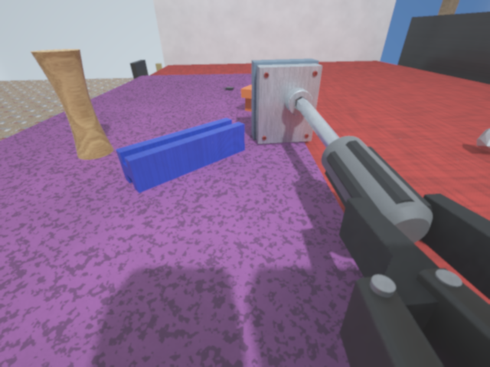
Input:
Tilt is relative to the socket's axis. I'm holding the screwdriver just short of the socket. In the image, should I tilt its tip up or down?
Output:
Down
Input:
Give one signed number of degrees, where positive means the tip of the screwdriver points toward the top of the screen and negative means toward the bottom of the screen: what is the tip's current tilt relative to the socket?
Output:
6
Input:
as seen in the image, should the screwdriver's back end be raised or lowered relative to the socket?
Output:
it should be raised.
